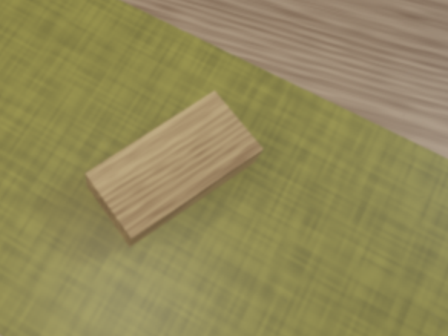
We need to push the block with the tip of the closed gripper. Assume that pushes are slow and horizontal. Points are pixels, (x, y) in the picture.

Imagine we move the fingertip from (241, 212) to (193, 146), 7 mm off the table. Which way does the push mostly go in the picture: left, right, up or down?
up

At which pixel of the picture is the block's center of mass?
(172, 167)

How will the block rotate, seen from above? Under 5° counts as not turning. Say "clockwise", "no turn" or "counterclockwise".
counterclockwise
